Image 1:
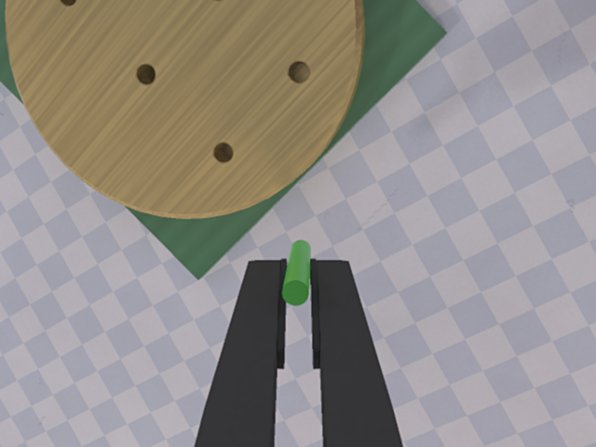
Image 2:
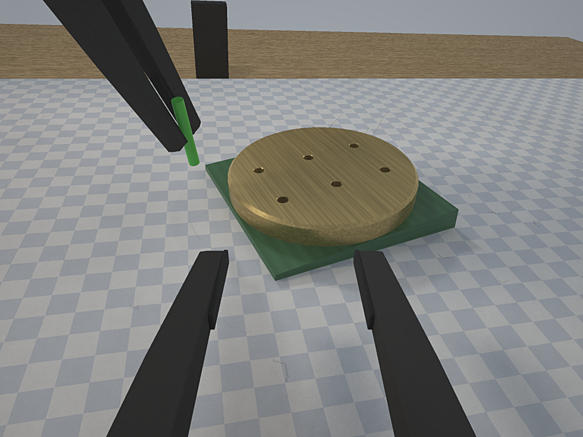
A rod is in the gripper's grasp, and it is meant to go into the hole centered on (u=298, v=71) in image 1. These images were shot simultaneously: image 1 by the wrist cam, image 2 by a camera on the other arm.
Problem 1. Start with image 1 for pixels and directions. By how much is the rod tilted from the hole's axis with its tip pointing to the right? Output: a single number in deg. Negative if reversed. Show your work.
Tip at (300, 249)
20 mm back along its center line: (297, 276)
If it were straight, that would be at (283, 277)
The difference has a component of 14.2 px to the right
At about 5.23 px/mm, that's 14.2 / 5.23 = 2.7 mm
Its tail end leans asin(2.7 / 20) = 8° that way, so its tip points to the left
Answer: -8
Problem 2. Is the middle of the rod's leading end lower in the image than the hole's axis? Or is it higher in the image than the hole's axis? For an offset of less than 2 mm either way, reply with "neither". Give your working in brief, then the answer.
Tip at (300, 249), hole at (298, 71)
Gap along the axis ≈ 12.2 mm
Pushed straight in, it lands at (309, 236)
Its miss has a component of 164.7 px toward the bottom of the picture
Scale that way ≈ 4.23 px/mm
Offset = 164.7 / 4.23 = 38.9 mm
Answer: lower
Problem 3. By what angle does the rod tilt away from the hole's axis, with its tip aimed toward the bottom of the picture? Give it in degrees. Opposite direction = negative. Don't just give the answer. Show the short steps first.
Tip at (300, 249)
20 mm back along its center line: (297, 276)
If it were straight, that would be at (283, 277)
The difference has a component of 1.2 px toward the top of the picture
At about 5.09 px/mm, that's 1.2 / 5.09 = 0.2 mm
Its tail end leans asin(0.2 / 20) = 1° that way, so its tip points toward the bottom of the picture
Answer: +1
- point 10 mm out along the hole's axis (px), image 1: (290, 69)
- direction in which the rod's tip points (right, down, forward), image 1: [0.03, -0.19, 0.98]
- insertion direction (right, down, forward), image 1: [0.17, -0.20, 0.96]
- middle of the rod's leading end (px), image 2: (194, 162)
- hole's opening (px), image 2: (282, 199)
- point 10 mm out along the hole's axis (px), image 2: (282, 179)
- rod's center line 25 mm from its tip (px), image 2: (180, 110)
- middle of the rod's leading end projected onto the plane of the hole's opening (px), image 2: (198, 186)
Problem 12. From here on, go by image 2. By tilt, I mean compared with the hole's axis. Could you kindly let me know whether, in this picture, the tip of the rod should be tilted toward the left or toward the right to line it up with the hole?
The tip should be tilted toward the left.
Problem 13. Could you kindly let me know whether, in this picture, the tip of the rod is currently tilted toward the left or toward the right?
The tip is tilted toward the right.
